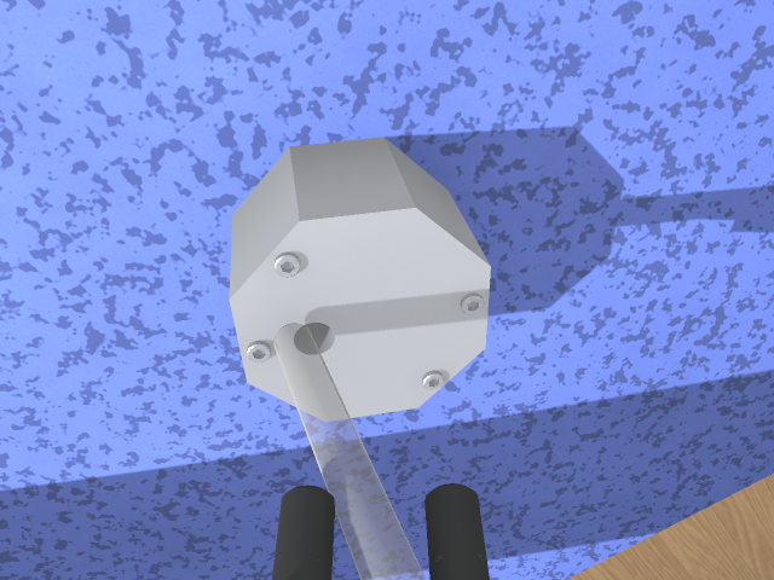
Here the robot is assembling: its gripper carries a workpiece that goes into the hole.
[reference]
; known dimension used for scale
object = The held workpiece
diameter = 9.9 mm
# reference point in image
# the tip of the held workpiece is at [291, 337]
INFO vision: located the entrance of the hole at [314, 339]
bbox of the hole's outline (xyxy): [293, 322, 334, 354]
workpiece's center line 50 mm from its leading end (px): [351, 478]
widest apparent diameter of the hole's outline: 41 px
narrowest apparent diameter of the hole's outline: 32 px
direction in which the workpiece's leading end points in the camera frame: [-0.35, -0.49, 0.80]

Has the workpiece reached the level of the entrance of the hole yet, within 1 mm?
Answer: no
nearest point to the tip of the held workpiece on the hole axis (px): [316, 352]
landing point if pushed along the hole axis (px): [290, 324]
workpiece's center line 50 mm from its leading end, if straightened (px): [305, 497]

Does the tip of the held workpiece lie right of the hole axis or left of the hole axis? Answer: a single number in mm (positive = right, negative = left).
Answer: -6

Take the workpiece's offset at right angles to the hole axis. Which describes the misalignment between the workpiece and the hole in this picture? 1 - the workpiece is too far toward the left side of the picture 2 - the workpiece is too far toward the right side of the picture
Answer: 1

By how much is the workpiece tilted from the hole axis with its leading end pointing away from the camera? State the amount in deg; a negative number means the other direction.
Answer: 3

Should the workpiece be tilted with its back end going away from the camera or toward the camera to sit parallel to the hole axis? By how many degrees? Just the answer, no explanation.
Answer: away, 3 deg

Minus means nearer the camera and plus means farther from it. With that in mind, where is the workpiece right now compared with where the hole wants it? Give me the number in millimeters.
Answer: -6 mm

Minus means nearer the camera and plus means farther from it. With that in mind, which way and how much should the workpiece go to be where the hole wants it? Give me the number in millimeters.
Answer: +6 mm
